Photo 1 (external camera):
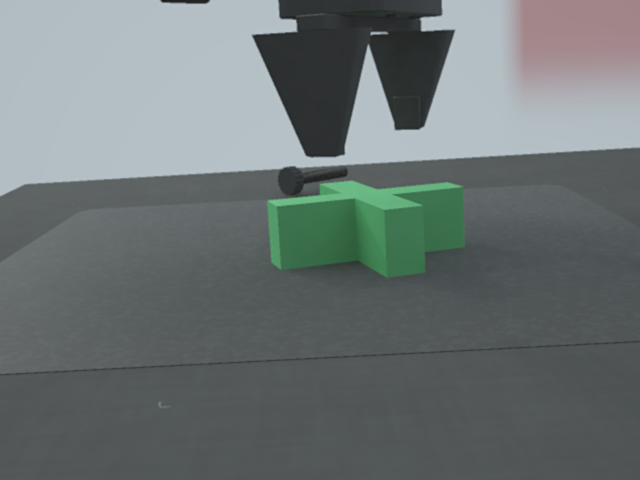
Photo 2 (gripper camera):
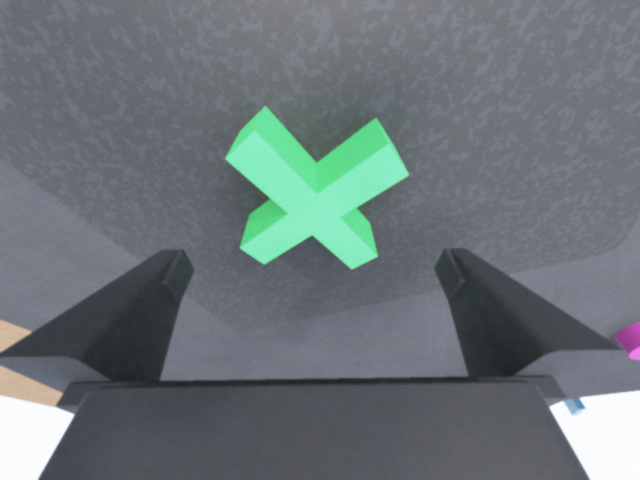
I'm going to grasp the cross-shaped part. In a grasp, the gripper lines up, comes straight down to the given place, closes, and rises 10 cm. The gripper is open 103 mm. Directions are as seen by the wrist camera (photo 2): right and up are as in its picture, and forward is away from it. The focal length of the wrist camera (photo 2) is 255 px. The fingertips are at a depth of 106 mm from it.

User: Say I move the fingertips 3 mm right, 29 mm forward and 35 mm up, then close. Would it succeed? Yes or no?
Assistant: Yes

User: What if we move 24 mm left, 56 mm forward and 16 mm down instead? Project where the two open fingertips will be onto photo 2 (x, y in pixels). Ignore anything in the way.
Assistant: [197, 278] and [359, 277]
